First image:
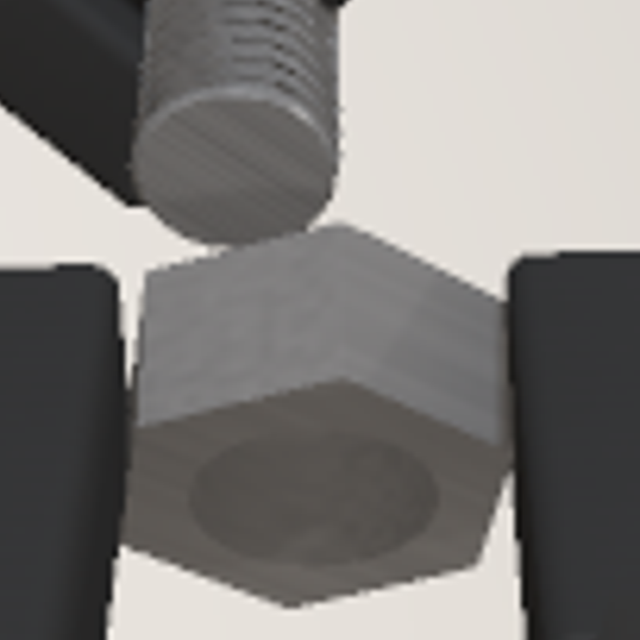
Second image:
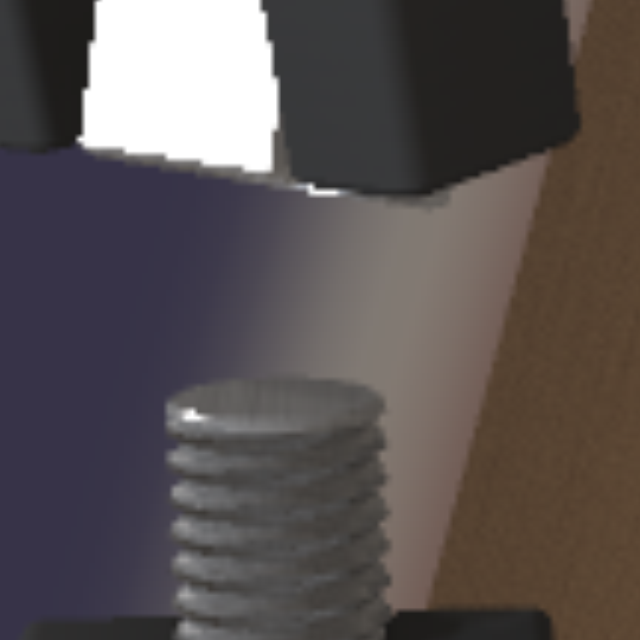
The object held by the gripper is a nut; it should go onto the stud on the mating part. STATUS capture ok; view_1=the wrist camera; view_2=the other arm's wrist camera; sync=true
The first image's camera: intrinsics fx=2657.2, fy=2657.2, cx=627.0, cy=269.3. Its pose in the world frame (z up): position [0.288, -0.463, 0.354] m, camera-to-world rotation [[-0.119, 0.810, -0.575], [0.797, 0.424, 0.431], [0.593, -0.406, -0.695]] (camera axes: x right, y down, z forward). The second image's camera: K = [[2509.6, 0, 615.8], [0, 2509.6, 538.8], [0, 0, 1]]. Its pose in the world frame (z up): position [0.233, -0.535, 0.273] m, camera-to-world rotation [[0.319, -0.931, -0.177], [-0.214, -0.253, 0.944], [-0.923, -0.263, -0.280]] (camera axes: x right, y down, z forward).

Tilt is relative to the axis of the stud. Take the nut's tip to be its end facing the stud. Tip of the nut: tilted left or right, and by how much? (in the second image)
Left by 9.9°
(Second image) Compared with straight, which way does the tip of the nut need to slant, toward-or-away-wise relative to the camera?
Away from the camera
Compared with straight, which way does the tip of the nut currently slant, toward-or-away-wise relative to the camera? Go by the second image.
Toward the camera
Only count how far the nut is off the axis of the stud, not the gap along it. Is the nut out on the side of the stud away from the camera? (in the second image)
Yes
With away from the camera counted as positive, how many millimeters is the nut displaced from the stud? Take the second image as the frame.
4.8 mm
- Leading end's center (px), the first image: (315,343)
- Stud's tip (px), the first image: (235,174)
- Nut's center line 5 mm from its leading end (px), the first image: (315,434)
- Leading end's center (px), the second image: (265,181)
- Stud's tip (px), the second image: (275,397)
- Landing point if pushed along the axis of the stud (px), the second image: (272,376)
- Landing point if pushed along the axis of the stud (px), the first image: (317,221)
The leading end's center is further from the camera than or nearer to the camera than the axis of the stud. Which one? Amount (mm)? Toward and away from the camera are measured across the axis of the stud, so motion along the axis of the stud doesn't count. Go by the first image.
2.6 mm further
